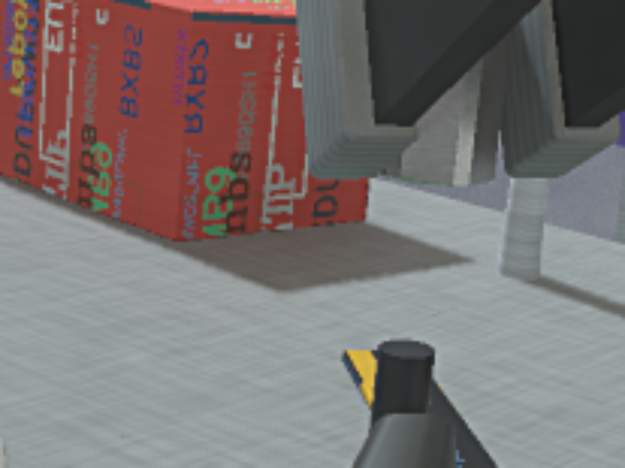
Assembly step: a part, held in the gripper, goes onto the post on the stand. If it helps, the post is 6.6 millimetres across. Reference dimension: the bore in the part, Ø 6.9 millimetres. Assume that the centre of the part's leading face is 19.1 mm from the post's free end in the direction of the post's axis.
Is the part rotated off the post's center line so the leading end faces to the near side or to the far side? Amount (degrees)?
near side, 2°
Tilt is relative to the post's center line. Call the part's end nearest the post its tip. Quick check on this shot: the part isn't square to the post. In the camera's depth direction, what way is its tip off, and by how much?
Toward the camera, 2°
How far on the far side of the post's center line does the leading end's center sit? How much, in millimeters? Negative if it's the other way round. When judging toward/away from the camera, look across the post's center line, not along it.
7.6
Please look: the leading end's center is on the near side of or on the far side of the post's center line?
far side
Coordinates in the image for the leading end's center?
x=428, y=175
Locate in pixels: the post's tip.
x=406, y=348
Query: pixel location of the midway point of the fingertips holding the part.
x=433, y=75
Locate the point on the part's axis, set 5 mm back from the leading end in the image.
x=432, y=133
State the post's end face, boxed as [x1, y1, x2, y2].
[377, 339, 435, 358]
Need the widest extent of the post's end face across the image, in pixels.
58 px
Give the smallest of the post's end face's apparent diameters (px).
18 px
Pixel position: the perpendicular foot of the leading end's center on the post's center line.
x=424, y=187
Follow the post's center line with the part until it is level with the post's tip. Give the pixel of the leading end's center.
x=410, y=329
